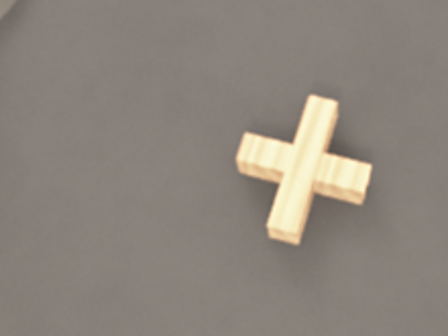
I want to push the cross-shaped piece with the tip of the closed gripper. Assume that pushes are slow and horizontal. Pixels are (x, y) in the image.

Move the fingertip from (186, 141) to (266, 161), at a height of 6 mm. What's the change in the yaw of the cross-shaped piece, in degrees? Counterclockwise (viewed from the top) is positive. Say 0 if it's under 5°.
0
